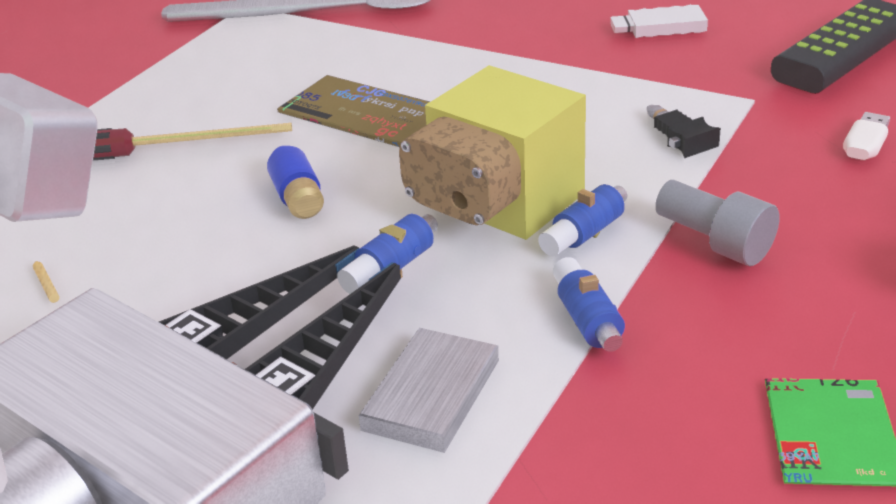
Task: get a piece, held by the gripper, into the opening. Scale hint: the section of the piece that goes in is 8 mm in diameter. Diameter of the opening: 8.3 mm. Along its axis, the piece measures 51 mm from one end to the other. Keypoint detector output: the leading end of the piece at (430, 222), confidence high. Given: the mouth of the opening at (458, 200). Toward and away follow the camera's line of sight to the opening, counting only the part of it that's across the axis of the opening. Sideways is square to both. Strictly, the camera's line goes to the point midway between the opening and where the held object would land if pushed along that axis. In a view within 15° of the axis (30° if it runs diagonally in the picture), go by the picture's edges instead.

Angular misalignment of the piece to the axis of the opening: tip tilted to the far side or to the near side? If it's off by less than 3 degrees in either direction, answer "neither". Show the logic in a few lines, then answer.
If it were straight, the piece would be seen about 52° from end-on
It's seen about 52° from end-on
Its tail end leans 52 - 52 = 0°
Final answer: neither

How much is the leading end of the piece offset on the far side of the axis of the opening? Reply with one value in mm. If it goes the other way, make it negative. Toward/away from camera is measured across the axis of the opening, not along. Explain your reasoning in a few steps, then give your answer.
Tip at (430, 222), opening at (458, 200)
Gap along the axis ≈ 15.8 mm
Pushed straight in, it lands at (454, 205)
Its miss has a component of 6.0 px to the far side
Scale that way ≈ 1.54 px/mm
Offset = 6.0 / 1.54 = 3.9 mm
Final answer: 3.9

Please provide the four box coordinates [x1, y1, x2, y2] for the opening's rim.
[451, 191, 466, 209]

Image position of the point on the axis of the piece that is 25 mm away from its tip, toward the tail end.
(391, 251)

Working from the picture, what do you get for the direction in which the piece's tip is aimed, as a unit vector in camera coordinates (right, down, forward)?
[0.63, -0.47, 0.62]

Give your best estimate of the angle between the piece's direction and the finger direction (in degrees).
0 degrees

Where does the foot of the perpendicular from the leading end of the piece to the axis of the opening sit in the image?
(435, 217)
